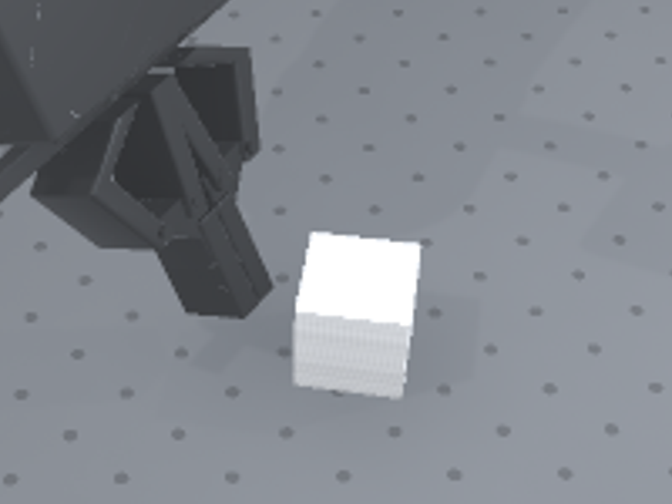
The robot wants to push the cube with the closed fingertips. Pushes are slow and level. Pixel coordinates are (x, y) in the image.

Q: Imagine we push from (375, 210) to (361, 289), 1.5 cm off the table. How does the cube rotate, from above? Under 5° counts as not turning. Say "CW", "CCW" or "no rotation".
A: no rotation
